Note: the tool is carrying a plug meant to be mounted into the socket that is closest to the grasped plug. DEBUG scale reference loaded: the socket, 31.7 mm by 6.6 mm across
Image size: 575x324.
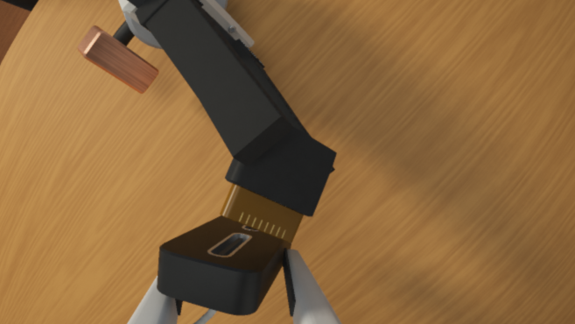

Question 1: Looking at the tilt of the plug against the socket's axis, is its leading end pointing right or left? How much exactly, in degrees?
Left, 15 deg
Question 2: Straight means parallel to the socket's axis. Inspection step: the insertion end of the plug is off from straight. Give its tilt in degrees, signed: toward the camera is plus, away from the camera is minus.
10°
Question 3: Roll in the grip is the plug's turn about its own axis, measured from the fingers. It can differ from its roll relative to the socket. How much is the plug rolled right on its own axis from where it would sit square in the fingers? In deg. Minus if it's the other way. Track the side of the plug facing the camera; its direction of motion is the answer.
-30
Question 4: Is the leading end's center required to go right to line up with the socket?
No
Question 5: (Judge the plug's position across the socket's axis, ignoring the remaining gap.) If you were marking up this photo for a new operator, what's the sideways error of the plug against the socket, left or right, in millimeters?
Right, 8.6 mm
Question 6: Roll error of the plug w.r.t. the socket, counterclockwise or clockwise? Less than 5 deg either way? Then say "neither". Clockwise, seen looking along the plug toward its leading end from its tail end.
Clockwise
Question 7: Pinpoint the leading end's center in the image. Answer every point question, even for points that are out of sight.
[257, 229]
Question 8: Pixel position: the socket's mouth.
[231, 243]
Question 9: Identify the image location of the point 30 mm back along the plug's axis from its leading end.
[288, 154]
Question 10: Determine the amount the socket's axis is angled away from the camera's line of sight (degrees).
73 deg
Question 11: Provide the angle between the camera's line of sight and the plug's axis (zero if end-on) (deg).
87 deg
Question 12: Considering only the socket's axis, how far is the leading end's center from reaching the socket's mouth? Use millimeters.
7.4 mm
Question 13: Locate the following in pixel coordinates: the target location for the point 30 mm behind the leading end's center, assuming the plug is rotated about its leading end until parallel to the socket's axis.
[268, 148]
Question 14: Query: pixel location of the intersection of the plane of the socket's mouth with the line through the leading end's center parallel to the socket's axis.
[254, 248]
